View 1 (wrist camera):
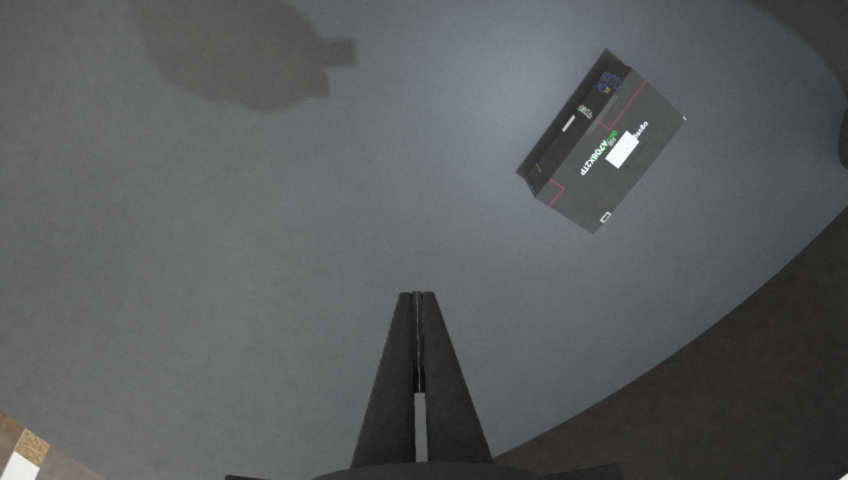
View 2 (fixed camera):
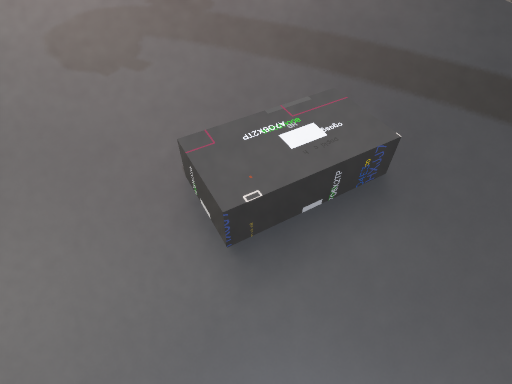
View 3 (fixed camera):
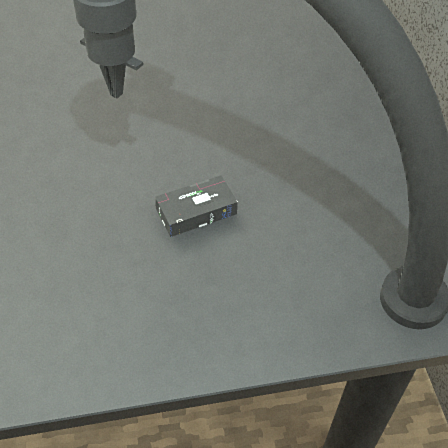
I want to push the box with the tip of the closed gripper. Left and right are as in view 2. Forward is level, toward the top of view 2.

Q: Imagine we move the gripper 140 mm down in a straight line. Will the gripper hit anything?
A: No.
